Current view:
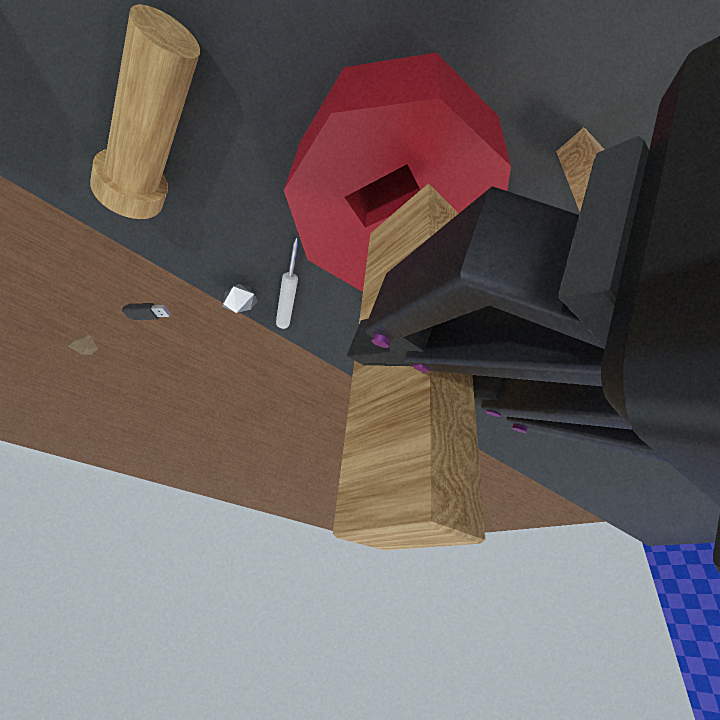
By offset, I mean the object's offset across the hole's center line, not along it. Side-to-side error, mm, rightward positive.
14.5 mm
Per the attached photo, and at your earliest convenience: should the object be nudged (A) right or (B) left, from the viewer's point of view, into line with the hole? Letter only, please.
B
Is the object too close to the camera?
Yes.
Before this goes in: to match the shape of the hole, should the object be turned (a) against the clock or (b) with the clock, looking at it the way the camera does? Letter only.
b
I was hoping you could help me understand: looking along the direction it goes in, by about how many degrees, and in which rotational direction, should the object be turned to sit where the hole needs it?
16.8° clockwise
